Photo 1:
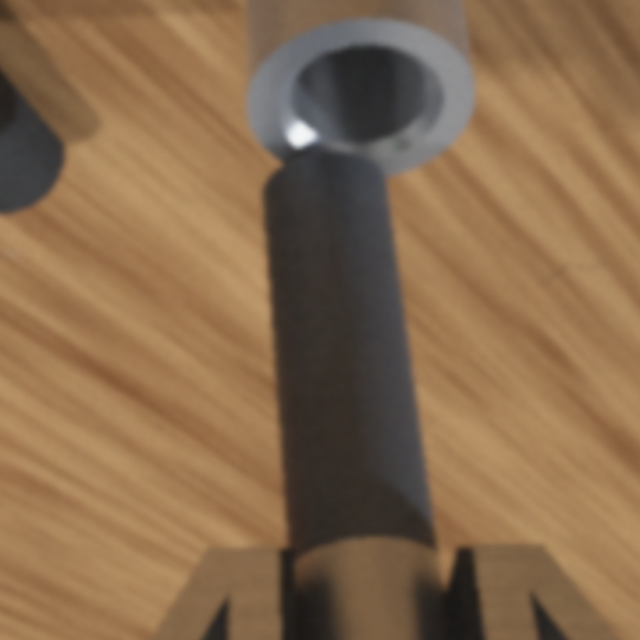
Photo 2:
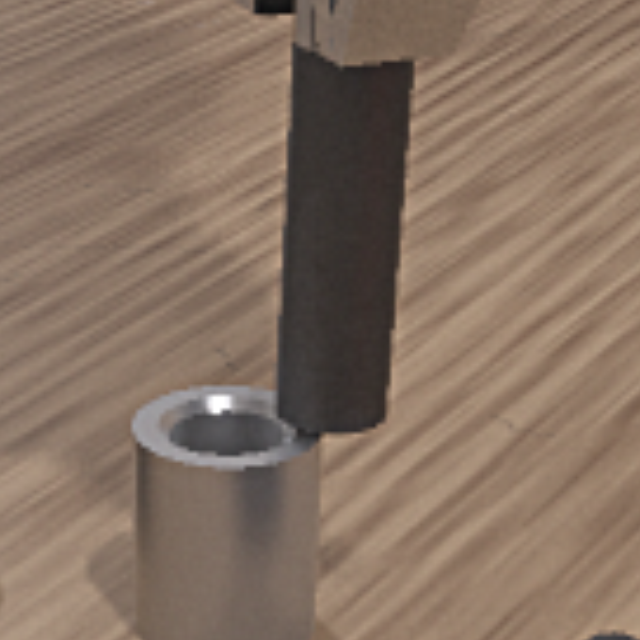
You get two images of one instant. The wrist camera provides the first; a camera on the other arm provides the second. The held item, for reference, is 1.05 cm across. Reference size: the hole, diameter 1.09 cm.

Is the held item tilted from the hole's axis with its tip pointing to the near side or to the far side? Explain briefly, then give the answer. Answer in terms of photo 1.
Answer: Tip at (324, 188)
30 mm back along its center line: (359, 517)
If it were straight, that would be at (342, 510)
The difference has a component of 8.5 px to the far side
At about 6.64 px/mm, that's 8.5 / 6.64 = 1.3 mm
Its rear end leans asin(1.3 / 30) = 2° that way, so its tip points to the near side
Final answer: Near side
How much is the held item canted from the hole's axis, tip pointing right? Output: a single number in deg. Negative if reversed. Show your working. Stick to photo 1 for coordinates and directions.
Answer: Tip at (324, 188)
30 mm back along its center line: (359, 517)
If it were straight, that would be at (342, 510)
The difference has a component of 16.0 px right
At about 14.18 px/mm, that's 16.0 / 14.18 = 1.1 mm
Its rear end leans asin(1.1 / 30) = 2° that way, so its tip points left
Final answer: -2
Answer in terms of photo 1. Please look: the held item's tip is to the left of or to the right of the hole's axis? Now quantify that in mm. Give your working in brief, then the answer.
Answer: Tip at (324, 188), hole at (360, 105)
Gap along the axis ≈ 0.4 mm
Pushed straight in, it lands at (323, 185)
Its miss has a component of 41.8 px left
Scale that way ≈ 12.45 px/mm
Offset = 41.8 / 12.45 = 3.4 mm
Final answer: 3.4 mm left
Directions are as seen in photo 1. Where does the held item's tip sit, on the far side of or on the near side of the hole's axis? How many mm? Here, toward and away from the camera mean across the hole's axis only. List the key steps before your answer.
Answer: Photo 1: tip at (324, 188), hole at (360, 105)
Photo 2: tip at (330, 415), hole at (227, 425)
Let g be the gap along the axis, d the offset away from photo 1's camera, and s the offset to the right in photo 1
s ≈ -3.4 mm
In photo 1 it looks 6.5 mm out along the axis: 0.71 g + 0.7 d + 0.02 s = 6.5
In photo 2 it looks 9.5 mm across the axis (right is positive): 0.87 d - 0.48 s = 9.5
Solving: g = 0.3 mm, d = 9.0 mm
Final answer: 9.0 mm to the far side
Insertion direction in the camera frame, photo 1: [0.00, -0.81, 0.59]
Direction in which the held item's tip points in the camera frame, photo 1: [-0.05, -0.83, 0.56]
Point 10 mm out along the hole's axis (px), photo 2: (229, 323)
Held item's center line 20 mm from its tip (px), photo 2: (344, 203)
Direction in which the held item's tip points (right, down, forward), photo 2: [-0.01, 0.87, 0.50]
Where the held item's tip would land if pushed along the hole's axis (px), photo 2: (330, 419)
